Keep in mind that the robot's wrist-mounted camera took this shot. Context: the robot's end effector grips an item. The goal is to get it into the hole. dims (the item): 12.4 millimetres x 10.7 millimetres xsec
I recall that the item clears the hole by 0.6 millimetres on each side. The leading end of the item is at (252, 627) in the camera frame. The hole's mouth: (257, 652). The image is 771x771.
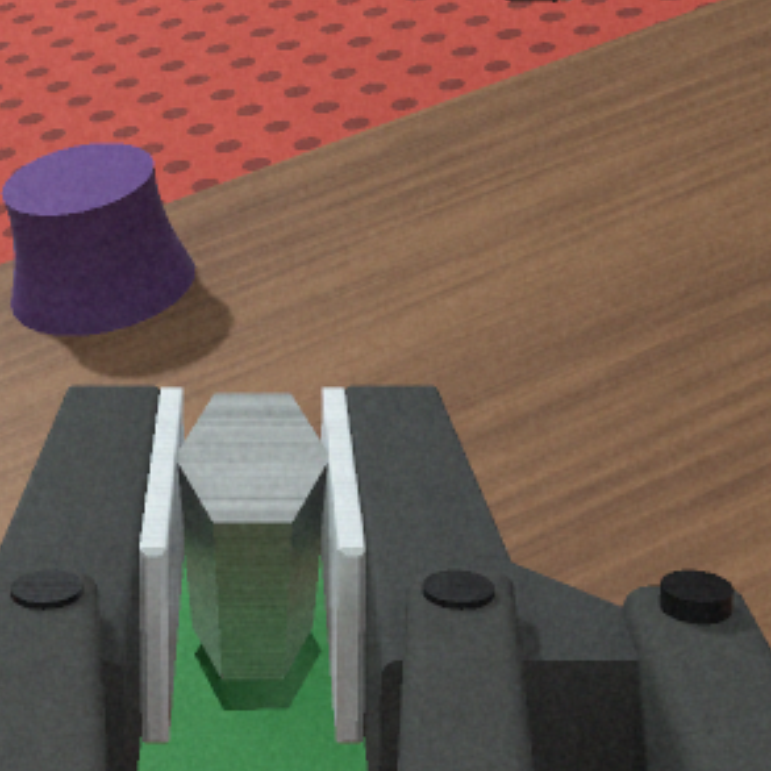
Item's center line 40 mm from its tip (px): (252, 498)
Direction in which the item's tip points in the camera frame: [0.00, 0.48, 0.88]
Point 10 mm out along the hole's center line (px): (236, 626)
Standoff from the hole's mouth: 6.4 mm
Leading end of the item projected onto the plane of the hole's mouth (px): (265, 643)
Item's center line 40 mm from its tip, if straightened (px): (148, 495)
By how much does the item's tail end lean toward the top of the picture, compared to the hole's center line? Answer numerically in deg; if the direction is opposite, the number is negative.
-0.9
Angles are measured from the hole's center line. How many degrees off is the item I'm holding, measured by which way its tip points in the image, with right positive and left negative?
-12.7°
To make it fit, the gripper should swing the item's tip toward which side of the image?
Right
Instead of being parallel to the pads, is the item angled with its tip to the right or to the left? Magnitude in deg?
0.0°
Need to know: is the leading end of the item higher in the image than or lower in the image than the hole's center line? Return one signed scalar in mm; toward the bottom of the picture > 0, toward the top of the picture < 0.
-0.9
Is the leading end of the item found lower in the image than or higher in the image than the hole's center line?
Higher
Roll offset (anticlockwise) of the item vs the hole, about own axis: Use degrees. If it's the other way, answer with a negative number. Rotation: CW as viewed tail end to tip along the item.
1.6
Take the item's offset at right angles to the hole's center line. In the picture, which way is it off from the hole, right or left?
right
